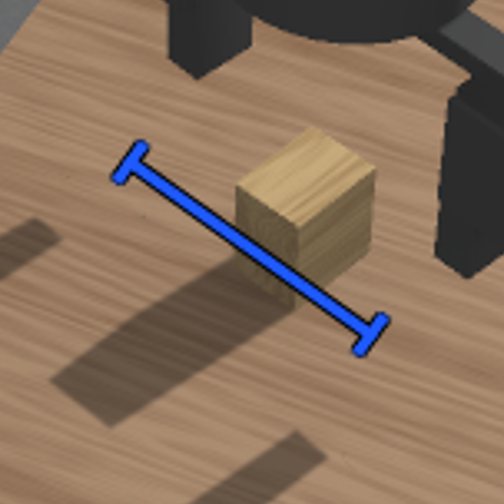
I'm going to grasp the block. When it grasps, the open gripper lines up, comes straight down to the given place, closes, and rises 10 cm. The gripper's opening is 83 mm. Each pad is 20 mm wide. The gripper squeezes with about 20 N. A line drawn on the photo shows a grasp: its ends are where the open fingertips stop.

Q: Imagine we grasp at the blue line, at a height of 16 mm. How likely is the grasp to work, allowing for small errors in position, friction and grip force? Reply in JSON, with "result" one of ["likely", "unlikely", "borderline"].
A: {"result": "likely"}
